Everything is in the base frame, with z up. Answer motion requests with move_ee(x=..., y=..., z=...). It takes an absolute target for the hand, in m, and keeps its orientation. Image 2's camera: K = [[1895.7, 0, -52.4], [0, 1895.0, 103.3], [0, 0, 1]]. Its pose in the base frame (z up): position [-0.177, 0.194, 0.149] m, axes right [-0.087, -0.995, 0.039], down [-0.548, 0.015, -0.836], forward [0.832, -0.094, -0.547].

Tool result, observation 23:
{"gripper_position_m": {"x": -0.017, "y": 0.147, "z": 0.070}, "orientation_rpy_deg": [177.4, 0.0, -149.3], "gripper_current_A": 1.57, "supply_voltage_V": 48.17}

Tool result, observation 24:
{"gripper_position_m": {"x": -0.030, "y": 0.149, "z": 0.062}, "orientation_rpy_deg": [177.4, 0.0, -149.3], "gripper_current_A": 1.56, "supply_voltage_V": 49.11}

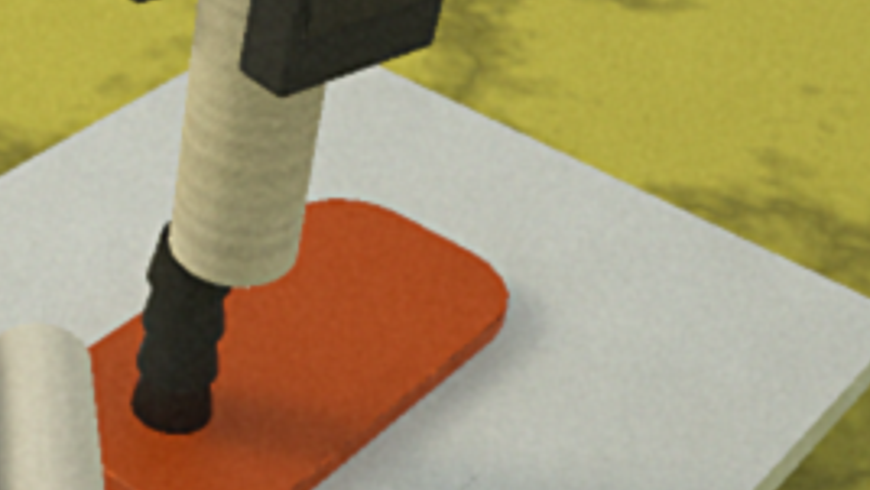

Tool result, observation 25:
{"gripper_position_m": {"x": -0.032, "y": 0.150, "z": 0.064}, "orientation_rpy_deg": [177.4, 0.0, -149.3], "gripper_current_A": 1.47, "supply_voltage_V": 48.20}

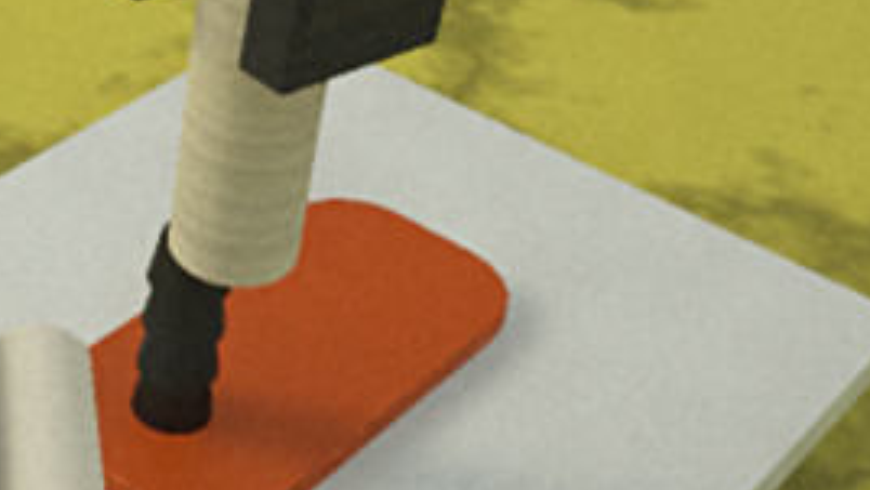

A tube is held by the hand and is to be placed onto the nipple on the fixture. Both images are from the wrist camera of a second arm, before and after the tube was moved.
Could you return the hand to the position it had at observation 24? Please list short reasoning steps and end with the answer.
Now at {"x": -0.032, "y": 0.150, "z": 0.064}
Move by {"x": 0.002, "y": -0.001, "z": -0.002}
x: -0.032 + 0.002 = -0.030
y: 0.150 - 0.001 = 0.149
z: 0.064 - 0.002 = 0.062
=> move_ee(x=-0.030, y=0.149, z=0.062)
